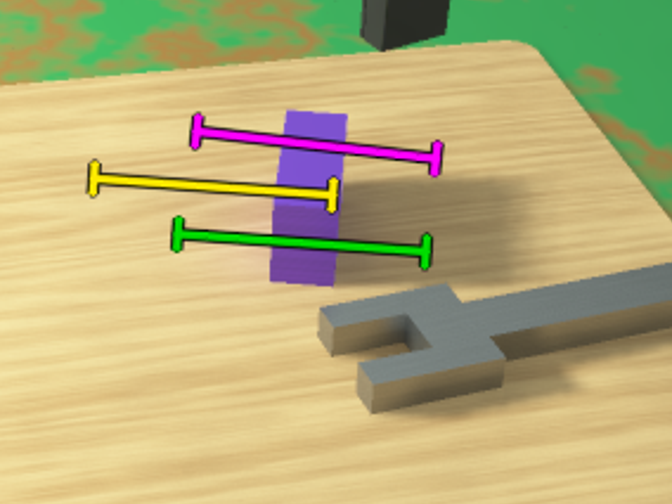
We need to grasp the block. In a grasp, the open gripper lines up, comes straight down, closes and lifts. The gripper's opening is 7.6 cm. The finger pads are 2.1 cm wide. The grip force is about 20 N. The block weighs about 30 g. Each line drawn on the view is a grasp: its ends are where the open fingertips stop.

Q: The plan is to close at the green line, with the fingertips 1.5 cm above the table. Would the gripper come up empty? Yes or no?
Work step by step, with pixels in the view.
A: Open fingertips: (177, 234) and (425, 251)
Way in: clear.
The fingers overlap it by 1.4 cm from their tips.
Width at the pads: 1.9 cm
Once gripped, the pads press on it head-on.
Weight: about 30 g
Center of mass: (309, 196), 2.5 cm horizontally from the middle of where it's gripped
The pads can hold that.
Answer: No
